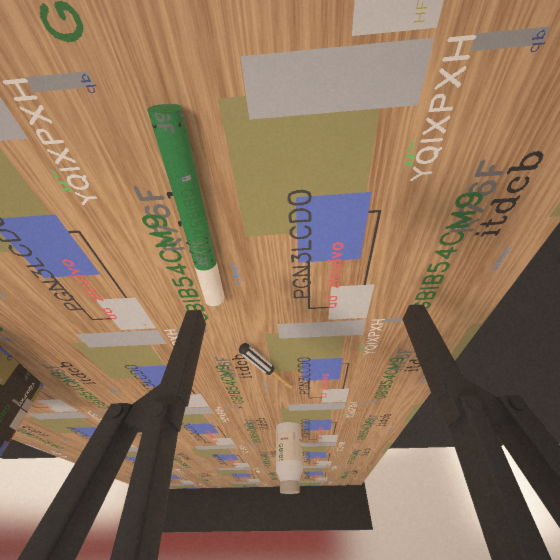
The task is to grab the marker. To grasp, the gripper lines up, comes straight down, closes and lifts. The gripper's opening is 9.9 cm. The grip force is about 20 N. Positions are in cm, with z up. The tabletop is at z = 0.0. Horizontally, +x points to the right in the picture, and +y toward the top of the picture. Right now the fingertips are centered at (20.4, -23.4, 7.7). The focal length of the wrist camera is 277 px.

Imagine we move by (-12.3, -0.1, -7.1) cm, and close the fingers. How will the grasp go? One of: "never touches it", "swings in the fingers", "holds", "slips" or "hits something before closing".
hits something before closing

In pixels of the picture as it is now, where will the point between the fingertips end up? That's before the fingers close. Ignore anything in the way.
(114, 232)
